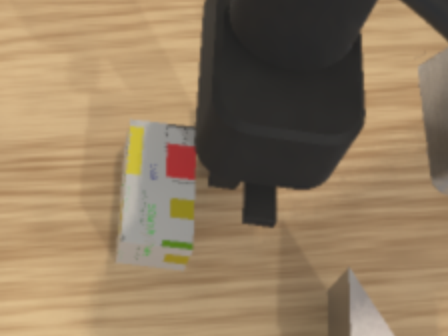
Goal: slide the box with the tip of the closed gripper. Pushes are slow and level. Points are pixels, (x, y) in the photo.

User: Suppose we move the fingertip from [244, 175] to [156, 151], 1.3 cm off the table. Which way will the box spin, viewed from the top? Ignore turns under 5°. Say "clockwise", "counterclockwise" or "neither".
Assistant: counterclockwise
